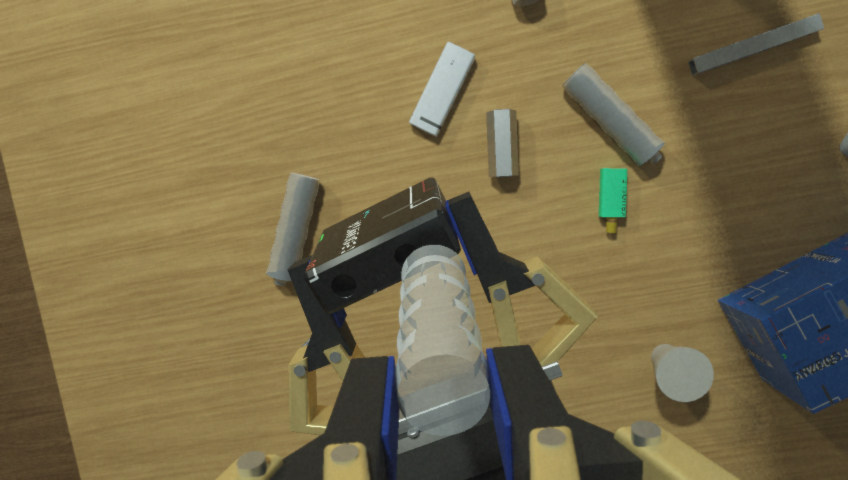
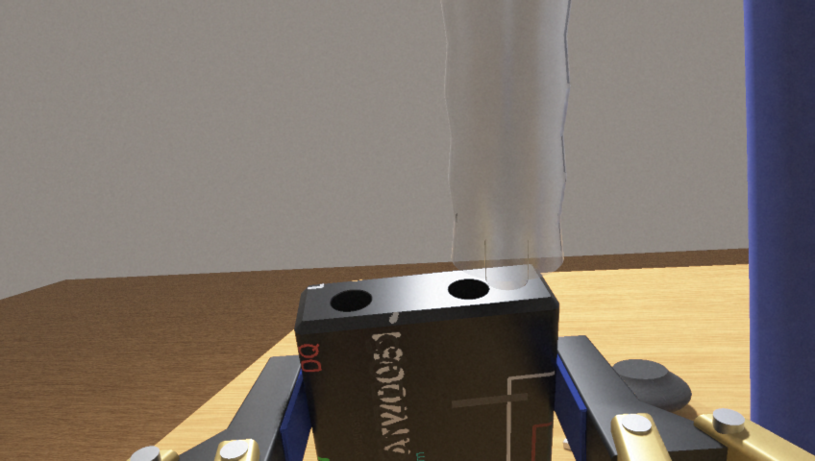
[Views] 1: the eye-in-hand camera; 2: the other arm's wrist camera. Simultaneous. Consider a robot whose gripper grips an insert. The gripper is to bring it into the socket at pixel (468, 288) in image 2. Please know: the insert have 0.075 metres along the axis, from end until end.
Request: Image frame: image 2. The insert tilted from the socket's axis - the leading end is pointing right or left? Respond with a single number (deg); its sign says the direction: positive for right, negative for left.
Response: 1

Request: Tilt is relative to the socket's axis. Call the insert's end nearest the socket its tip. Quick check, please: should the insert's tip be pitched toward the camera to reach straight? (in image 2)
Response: No

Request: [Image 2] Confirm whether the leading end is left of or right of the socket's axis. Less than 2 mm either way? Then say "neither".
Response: right

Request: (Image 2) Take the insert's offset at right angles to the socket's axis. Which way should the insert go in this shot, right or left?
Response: It should go left.

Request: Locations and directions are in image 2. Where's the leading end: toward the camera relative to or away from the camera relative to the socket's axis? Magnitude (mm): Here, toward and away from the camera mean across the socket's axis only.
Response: 5.2 mm toward

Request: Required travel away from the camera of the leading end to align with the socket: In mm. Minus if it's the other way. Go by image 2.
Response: 5.2
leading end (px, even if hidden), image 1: [433, 269]
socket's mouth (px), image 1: [407, 256]
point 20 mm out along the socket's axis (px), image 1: [407, 279]
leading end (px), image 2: [506, 280]
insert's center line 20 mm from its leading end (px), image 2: [506, 181]
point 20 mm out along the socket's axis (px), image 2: [466, 198]
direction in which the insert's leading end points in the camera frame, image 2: [0.07, 0.92, 0.38]
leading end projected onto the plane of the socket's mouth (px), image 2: [506, 302]
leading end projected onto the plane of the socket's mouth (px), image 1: [432, 264]

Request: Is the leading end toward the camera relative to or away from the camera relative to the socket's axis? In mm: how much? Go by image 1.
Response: 3.6 mm away
